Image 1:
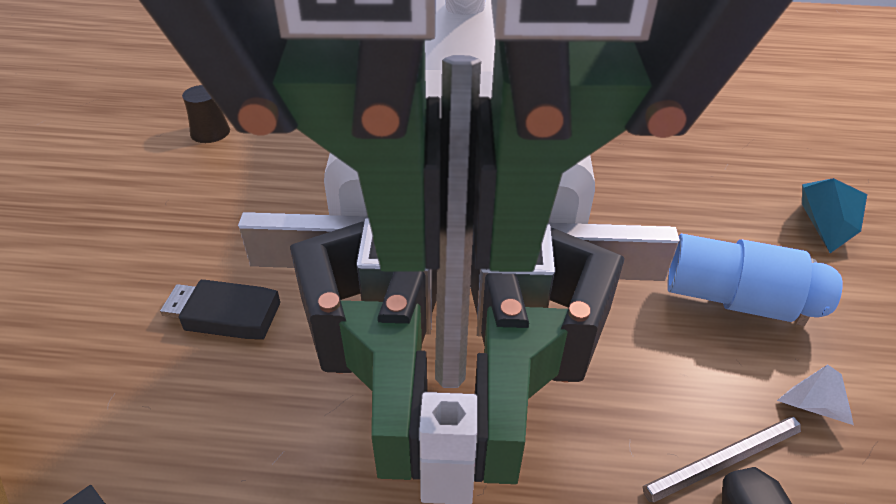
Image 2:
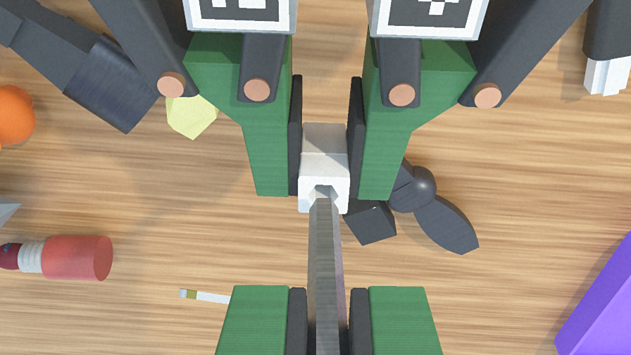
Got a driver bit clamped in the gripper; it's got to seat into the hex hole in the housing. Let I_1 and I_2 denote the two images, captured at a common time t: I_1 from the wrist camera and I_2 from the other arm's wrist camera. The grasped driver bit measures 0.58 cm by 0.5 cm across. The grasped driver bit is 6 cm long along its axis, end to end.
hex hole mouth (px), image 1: [449, 413]
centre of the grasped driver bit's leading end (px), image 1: [450, 380]
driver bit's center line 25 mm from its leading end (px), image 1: [454, 265]
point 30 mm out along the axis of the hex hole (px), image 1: [451, 295]
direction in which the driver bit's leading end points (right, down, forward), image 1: [-0.03, 0.88, 0.47]
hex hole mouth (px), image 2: [323, 195]
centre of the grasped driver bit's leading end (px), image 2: [323, 208]
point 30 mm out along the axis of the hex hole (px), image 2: [323, 309]
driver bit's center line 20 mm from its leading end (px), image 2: [325, 270]
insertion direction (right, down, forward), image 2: [0.01, -0.59, 0.81]
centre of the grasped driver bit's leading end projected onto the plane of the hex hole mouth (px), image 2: [323, 187]
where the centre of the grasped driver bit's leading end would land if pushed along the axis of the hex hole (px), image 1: [449, 404]
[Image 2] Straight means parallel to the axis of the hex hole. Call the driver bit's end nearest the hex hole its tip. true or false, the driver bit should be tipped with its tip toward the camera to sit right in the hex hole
true
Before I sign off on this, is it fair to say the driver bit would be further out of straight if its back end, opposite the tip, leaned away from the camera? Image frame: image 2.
No
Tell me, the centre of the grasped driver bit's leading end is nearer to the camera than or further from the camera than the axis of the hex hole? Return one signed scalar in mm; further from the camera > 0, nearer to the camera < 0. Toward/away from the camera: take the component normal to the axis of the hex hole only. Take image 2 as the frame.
-2.1
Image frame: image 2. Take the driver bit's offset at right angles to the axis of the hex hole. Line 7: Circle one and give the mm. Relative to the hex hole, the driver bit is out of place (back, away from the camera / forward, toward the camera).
Forward, toward the camera, 2.1 mm
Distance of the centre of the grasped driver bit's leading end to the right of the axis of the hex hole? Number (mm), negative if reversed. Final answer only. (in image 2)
0.1
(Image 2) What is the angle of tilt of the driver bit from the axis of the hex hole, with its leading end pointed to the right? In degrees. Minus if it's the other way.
-1
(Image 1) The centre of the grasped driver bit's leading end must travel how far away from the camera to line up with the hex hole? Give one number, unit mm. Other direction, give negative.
-2.1
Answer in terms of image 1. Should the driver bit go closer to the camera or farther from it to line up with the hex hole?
Closer
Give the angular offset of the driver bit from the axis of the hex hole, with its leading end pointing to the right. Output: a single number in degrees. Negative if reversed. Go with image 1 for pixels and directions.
-1
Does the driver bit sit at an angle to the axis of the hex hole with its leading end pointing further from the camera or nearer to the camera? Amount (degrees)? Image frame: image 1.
9° nearer
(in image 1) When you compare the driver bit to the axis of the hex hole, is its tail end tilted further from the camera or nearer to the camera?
further
